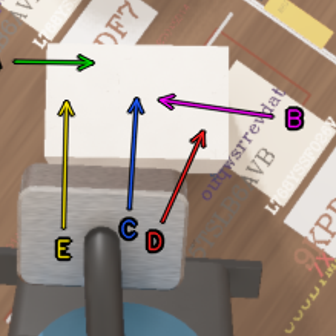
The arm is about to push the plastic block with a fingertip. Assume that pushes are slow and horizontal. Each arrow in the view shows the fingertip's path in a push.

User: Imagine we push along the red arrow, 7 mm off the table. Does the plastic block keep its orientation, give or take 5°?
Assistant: No
